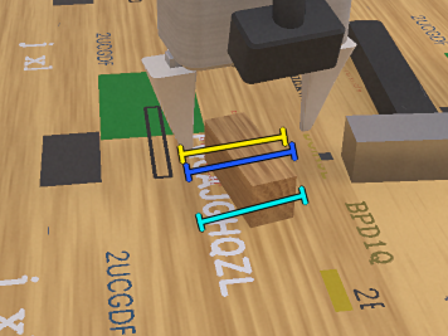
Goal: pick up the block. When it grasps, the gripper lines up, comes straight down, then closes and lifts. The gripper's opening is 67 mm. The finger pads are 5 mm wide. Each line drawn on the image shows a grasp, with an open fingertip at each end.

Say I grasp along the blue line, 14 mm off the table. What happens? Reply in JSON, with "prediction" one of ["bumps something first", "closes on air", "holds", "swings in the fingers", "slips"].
{"prediction": "holds"}
